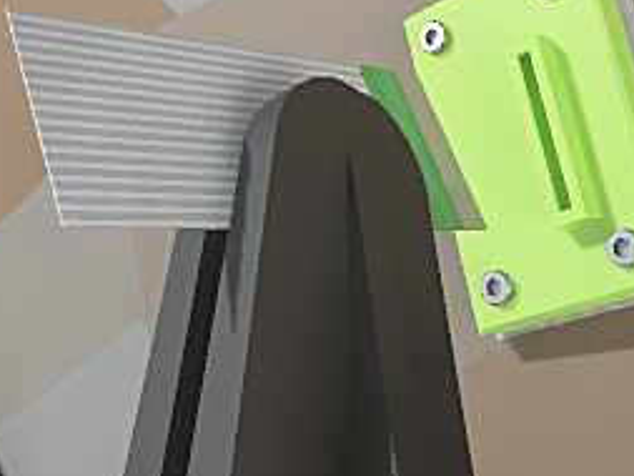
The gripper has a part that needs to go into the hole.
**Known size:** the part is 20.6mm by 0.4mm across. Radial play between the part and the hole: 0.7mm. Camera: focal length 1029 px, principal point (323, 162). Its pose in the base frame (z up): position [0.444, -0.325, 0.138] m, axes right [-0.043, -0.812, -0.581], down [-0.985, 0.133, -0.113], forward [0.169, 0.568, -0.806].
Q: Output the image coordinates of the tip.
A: (450, 149)
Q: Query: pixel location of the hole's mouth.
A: (543, 130)
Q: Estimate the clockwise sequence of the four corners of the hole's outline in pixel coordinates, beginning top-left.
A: (516, 56), (527, 51), (571, 208), (558, 212)
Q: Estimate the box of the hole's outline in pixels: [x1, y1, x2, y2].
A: [516, 51, 571, 212]
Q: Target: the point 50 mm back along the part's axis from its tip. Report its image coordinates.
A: (47, 113)
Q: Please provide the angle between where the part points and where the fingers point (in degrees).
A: 74°
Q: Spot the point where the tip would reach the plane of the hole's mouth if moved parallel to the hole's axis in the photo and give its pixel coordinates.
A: (556, 164)
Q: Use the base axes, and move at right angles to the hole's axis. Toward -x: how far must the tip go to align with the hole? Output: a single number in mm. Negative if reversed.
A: -5
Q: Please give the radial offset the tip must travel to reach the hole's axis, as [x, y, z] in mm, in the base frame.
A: [4.8, 1.5, -0.1]
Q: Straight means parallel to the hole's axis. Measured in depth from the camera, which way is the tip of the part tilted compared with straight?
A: Toward the camera
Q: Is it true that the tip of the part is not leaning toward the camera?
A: No
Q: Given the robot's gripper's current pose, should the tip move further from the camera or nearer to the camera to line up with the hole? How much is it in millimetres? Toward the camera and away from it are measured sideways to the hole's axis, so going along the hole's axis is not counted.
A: Further, 3 mm
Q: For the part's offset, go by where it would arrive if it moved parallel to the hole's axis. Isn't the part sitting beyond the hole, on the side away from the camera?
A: No
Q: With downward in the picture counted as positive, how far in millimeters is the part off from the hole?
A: +4 mm
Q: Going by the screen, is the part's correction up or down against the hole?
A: The correction is up on the screen.
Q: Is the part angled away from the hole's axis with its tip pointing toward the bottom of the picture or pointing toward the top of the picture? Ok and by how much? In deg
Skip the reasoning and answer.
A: Up, 2°
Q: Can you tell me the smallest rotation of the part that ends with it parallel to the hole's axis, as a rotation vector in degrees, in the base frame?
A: [4, 1, 0]
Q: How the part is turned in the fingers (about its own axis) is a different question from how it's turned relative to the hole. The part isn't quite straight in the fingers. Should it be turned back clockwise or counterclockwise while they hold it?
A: It should be turned back clockwise, 12 degrees.
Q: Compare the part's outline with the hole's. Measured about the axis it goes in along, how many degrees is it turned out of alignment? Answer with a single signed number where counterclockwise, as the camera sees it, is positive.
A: +12 degrees
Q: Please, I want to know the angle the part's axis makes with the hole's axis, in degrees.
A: 4°
